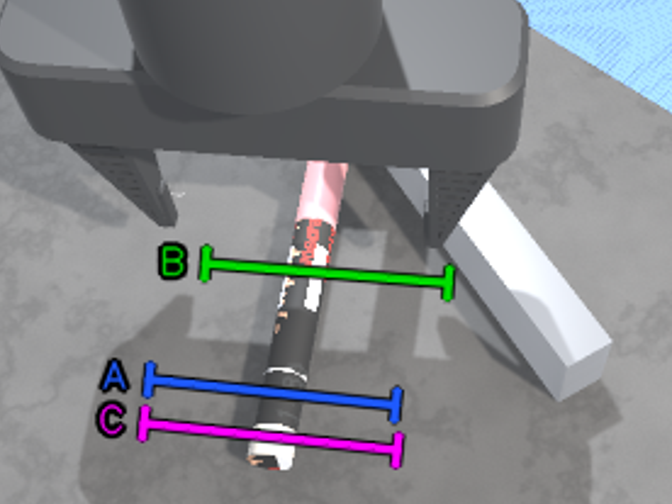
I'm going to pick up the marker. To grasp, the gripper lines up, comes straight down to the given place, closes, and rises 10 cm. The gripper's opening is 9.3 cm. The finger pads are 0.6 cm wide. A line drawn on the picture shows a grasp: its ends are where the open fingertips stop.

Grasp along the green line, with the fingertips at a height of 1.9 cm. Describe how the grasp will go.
The fingers miss it, and close on air.
